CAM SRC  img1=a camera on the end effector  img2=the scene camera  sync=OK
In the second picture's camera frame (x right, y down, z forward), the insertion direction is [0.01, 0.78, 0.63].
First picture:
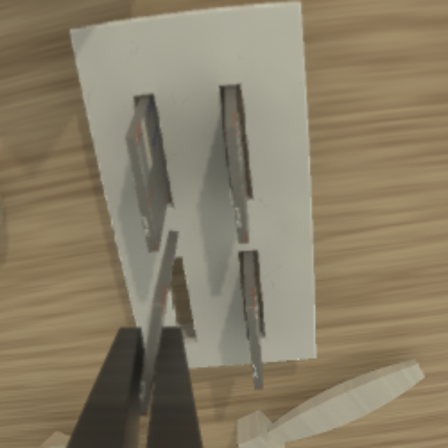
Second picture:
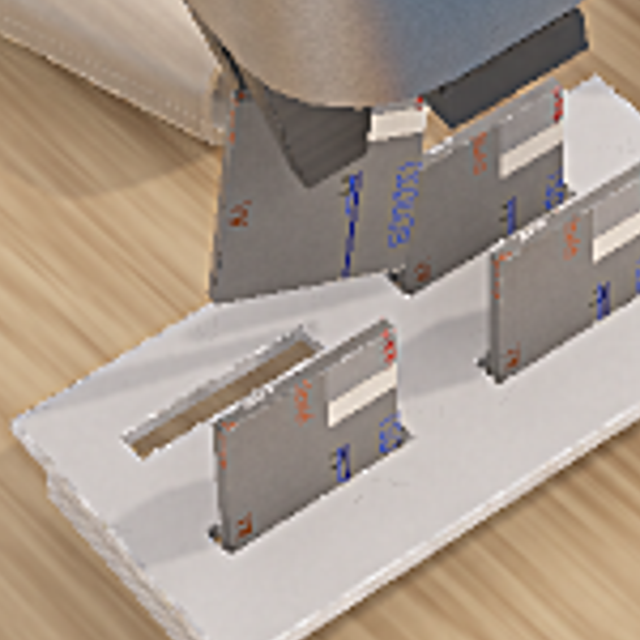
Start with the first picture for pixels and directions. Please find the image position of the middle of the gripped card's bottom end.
[165, 280]
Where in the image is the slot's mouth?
[180, 303]
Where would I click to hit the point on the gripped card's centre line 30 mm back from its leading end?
[150, 357]
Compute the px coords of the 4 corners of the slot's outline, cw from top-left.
[163, 259], [181, 257], [197, 343], [180, 344]
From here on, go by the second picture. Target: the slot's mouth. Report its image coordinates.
[223, 391]
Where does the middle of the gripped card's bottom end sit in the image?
[306, 282]
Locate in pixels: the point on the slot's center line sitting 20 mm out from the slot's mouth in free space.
[214, 277]
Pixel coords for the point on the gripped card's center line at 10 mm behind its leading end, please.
[314, 220]
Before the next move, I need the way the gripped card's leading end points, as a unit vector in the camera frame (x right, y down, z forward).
[-0.11, 0.82, 0.56]
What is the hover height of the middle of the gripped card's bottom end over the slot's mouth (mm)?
9.0 mm
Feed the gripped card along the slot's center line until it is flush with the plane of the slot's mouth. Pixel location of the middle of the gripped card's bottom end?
[309, 332]
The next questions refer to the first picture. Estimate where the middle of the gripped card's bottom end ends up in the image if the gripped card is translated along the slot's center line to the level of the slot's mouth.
[168, 257]
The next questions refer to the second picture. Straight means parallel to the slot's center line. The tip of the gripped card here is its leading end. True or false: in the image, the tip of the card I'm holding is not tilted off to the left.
False
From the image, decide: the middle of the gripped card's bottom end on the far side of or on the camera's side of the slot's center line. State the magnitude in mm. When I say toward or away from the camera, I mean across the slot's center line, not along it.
Far side, 8.0 mm
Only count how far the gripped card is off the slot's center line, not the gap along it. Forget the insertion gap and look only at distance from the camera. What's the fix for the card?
Move it toward the camera.
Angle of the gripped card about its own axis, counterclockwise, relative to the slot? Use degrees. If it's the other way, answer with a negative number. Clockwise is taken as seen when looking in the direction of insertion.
-17
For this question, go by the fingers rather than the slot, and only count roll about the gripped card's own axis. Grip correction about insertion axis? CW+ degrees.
-12°
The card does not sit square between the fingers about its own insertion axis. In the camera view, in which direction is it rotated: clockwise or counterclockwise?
Clockwise
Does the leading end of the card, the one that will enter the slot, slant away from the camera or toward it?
toward
